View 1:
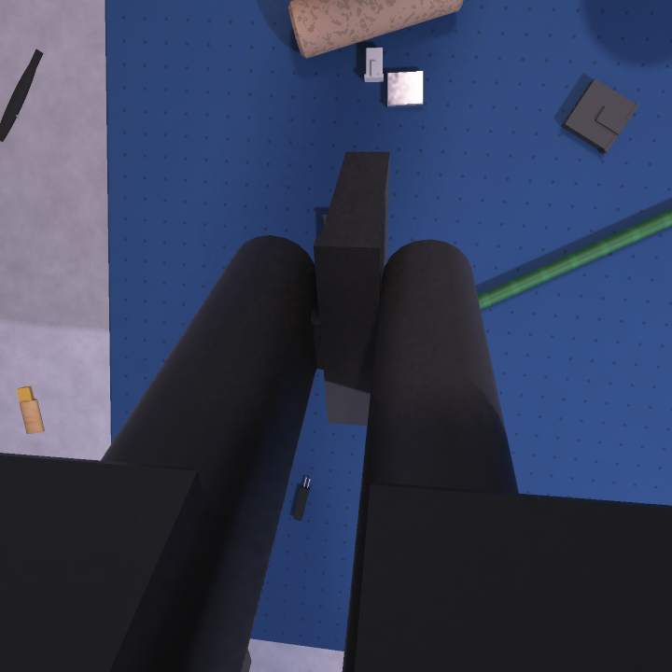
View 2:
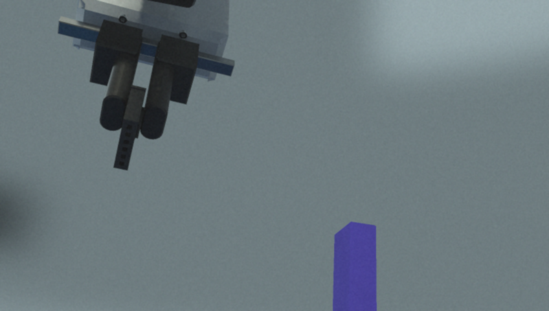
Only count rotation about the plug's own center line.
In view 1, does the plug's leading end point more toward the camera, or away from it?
Away
